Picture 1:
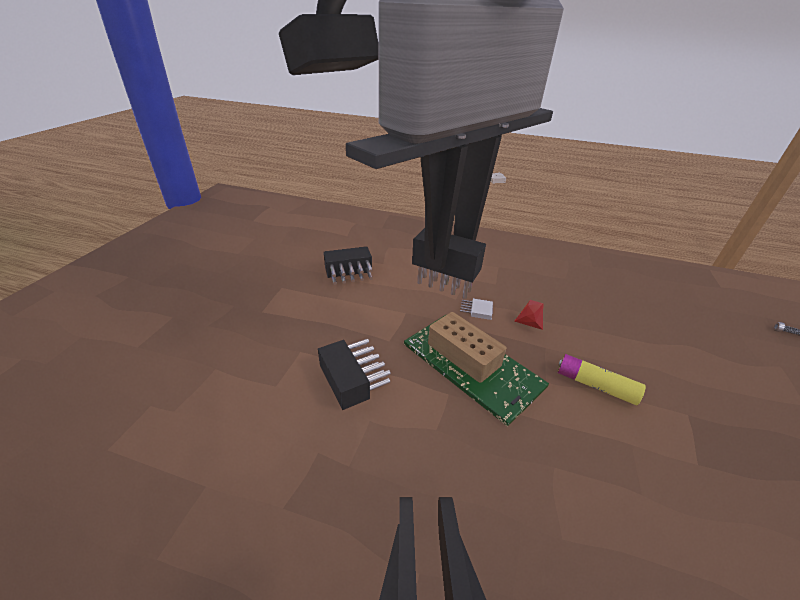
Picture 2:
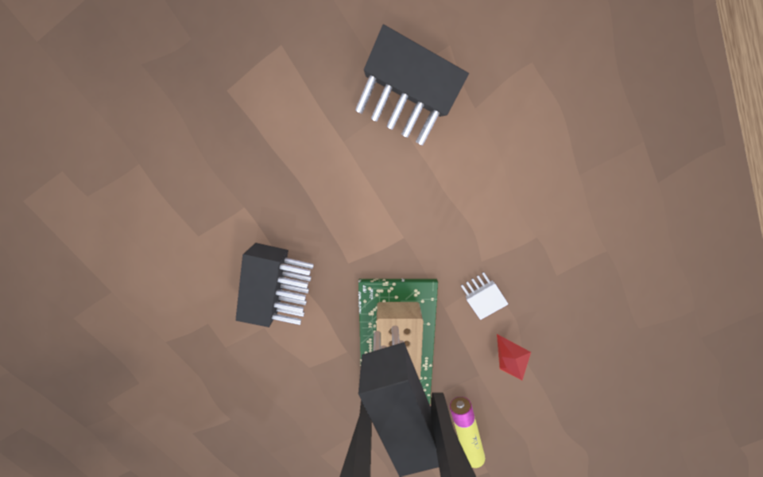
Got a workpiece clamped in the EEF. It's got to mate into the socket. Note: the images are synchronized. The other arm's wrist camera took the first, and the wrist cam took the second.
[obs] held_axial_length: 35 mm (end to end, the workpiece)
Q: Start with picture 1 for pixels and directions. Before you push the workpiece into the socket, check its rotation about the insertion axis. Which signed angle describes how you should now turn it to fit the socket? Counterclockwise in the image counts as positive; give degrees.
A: -20°
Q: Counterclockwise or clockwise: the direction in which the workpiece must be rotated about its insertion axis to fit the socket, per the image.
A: clockwise
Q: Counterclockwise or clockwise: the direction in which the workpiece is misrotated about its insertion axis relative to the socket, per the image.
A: counterclockwise
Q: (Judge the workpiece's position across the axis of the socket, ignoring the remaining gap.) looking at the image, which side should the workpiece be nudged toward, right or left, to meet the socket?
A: right
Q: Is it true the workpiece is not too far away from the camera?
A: No
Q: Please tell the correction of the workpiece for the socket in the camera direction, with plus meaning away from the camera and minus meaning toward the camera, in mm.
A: -12 mm
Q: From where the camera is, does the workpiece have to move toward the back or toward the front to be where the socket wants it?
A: front
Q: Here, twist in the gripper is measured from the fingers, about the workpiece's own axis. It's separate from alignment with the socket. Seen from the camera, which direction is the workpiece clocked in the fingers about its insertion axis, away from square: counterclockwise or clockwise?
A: counterclockwise
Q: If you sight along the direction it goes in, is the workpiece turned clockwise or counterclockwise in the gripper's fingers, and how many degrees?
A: Counterclockwise, 20 degrees
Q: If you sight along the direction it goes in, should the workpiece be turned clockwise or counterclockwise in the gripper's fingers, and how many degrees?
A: Clockwise, 20 degrees
